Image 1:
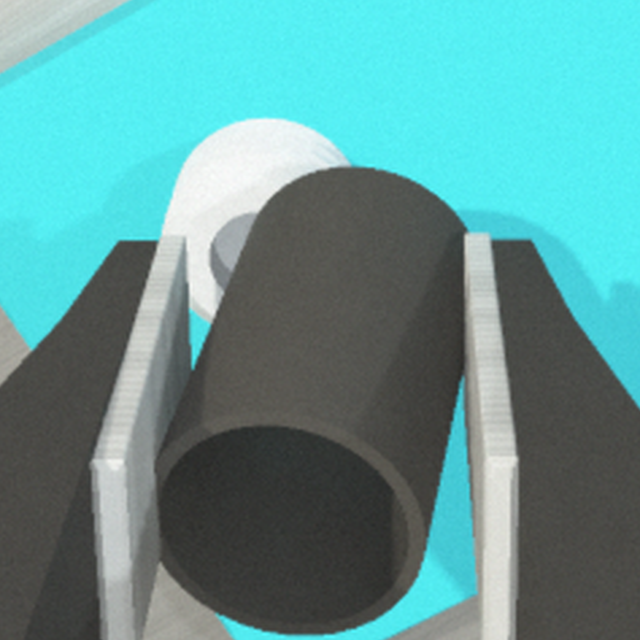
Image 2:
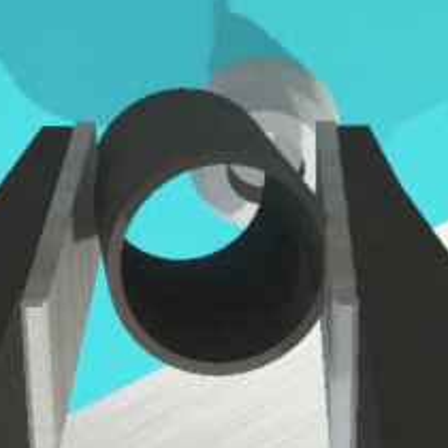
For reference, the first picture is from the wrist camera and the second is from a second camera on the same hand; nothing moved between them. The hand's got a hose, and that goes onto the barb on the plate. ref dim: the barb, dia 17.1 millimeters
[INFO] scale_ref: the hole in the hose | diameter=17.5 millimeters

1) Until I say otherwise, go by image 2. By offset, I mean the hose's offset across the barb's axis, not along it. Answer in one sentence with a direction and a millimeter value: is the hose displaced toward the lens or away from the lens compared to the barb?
It is displaced 0.7 mm away from the lens.

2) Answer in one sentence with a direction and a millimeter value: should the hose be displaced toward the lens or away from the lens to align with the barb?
It should be displaced 0.7 mm toward the lens.

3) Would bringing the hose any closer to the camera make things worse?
No

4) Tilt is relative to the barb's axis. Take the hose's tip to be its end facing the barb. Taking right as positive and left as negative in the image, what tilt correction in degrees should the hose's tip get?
8°

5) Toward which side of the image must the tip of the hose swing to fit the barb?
Right

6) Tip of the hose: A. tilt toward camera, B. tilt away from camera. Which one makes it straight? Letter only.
A

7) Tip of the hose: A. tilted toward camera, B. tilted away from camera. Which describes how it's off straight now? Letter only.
B

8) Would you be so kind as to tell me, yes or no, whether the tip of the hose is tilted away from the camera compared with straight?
Yes

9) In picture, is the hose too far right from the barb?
No

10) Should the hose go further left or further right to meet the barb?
right
